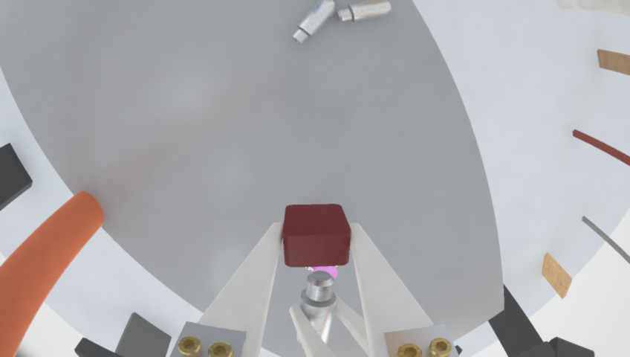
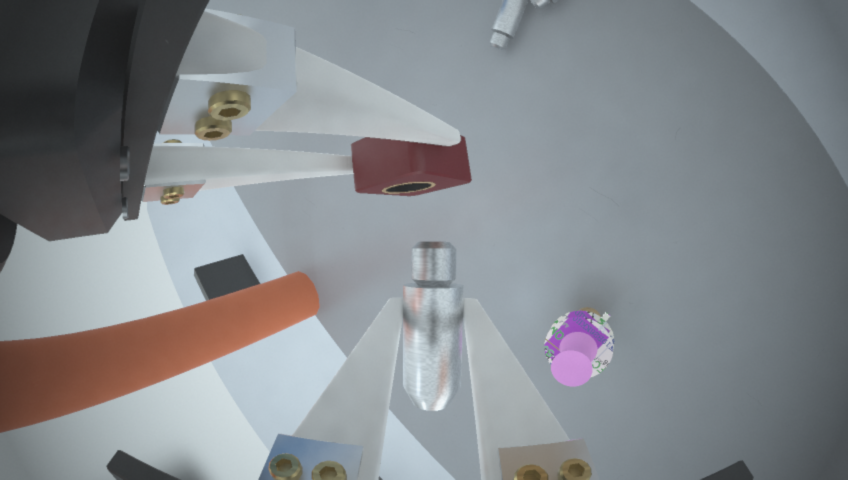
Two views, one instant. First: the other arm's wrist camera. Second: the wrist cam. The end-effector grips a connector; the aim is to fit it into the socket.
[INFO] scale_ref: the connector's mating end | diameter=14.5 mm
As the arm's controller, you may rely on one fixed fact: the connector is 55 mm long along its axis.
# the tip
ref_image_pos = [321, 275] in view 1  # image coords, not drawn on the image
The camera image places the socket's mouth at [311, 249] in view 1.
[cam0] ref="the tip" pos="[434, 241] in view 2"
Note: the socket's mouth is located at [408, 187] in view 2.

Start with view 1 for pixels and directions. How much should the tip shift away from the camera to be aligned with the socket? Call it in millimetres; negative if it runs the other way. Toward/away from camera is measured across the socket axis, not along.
-3
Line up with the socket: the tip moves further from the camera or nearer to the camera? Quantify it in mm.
nearer, 3 mm
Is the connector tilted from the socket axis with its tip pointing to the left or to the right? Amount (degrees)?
right, 5.5 degrees
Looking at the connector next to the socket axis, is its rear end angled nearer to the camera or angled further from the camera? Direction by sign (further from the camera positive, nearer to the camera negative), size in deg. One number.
-5.7
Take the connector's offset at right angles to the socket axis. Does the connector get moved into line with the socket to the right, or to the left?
left
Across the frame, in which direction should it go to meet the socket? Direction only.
left
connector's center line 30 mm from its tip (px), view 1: [315, 317]
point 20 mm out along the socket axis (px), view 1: [311, 281]
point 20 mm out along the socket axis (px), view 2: [416, 248]
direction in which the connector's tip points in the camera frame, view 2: [0.01, -1.00, 0.03]
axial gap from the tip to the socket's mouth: 19 mm
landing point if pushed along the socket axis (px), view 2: [426, 185]
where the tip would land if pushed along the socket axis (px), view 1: [321, 245]
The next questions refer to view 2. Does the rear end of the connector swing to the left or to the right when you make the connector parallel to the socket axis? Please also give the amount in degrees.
right, 7.9 degrees
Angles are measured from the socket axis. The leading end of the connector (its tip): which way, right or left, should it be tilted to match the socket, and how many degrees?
Left, 7.9°
